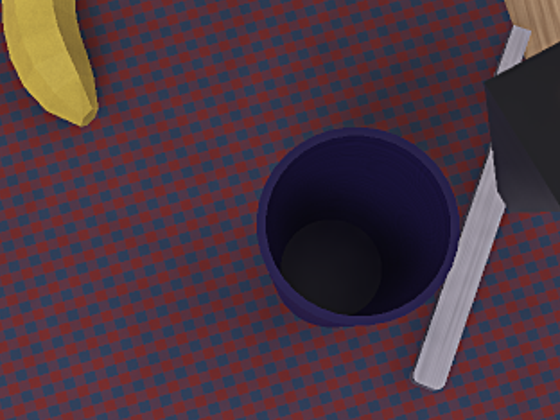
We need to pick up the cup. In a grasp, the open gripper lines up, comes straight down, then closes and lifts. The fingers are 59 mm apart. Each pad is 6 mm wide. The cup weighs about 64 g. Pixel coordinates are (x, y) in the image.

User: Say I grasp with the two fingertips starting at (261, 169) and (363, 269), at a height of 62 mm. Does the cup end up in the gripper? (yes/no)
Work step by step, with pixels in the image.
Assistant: Way in: clear.
The fingers overlap it by 28 mm from their tips.
Width at the pads: 5 mm
Once gripped, the pads press on it head-on.
Weight: about 64 g
Center of mass: (341, 251), 35 mm horizontally from the middle of where it's gripped
The pads can hold that.
Answer: yes
